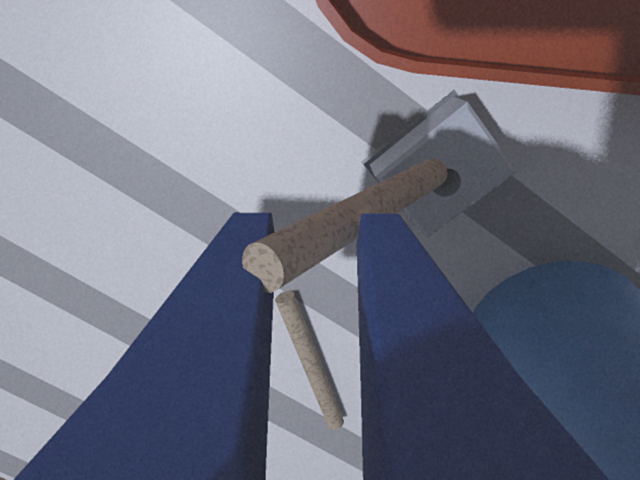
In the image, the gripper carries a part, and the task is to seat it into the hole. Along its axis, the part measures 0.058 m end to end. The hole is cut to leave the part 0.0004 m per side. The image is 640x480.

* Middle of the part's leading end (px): [433, 172]
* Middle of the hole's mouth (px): [446, 182]
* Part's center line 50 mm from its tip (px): [301, 246]
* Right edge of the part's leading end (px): [447, 174]
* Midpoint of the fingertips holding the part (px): [316, 227]
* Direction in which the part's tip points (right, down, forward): [0.54, -0.30, 0.79]
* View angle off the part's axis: 22.6°
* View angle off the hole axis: 22.5°
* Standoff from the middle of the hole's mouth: 7.8 mm
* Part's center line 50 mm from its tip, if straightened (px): [535, 283]
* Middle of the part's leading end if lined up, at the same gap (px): [455, 192]
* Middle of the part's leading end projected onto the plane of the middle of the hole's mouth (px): [425, 164]
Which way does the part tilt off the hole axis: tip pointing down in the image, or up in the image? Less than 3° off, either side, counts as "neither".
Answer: neither
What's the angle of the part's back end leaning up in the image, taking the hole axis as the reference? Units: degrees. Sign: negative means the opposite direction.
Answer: 1.3
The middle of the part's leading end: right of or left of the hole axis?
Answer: Left
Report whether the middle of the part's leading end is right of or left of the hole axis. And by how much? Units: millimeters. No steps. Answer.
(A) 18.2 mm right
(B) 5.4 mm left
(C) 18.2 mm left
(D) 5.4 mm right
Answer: B
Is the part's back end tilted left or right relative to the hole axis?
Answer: Left
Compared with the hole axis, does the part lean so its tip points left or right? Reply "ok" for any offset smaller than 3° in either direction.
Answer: Right
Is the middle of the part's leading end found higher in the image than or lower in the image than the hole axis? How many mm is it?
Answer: Higher, 4.6 mm
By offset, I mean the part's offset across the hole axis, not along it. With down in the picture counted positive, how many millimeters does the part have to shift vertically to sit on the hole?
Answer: 4.6 mm
